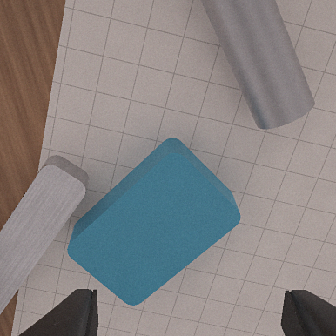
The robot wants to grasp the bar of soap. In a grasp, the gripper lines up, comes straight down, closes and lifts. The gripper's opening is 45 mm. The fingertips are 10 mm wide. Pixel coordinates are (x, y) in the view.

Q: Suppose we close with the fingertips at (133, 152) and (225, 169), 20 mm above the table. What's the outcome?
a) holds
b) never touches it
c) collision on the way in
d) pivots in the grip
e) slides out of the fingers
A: e
